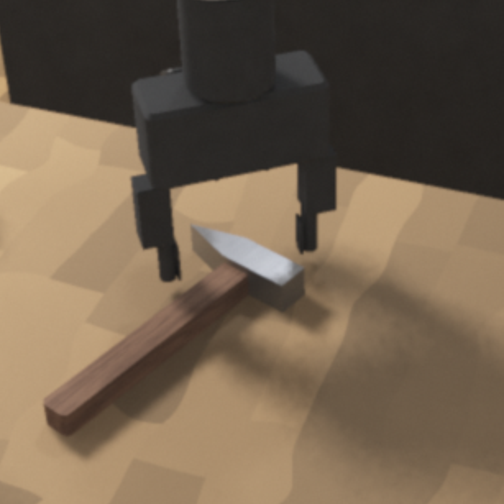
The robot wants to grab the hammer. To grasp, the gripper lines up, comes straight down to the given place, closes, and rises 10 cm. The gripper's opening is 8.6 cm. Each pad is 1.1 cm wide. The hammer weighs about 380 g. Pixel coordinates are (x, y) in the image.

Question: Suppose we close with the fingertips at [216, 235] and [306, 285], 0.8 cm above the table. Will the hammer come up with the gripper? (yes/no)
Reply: no
